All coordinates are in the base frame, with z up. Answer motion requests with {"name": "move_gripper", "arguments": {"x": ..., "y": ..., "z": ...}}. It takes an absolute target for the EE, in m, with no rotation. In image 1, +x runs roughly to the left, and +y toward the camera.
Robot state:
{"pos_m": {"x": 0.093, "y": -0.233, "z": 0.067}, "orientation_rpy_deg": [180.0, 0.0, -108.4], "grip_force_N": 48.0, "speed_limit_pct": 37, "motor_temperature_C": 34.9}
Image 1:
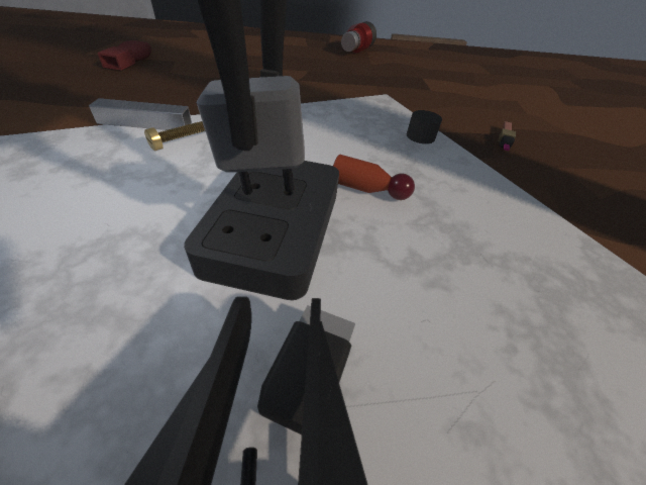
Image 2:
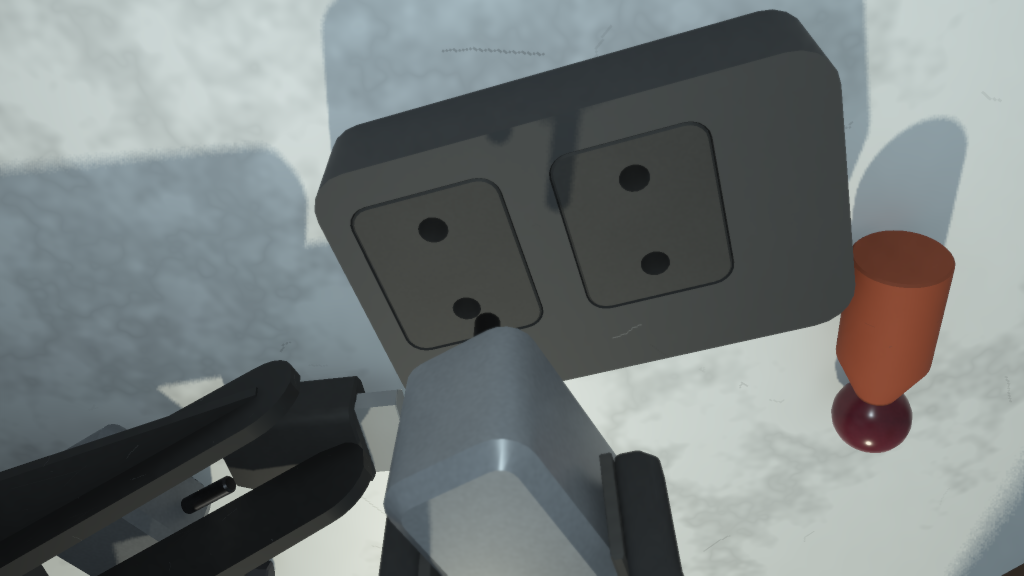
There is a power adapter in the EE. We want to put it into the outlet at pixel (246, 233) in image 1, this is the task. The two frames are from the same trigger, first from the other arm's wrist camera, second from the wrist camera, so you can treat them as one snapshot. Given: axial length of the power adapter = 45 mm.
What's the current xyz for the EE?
{"x": 0.093, "y": -0.233, "z": 0.067}
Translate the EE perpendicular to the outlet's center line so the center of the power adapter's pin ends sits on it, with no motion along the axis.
{"name": "move_gripper", "arguments": {"x": 0.104, "y": -0.226, "z": 0.067}}
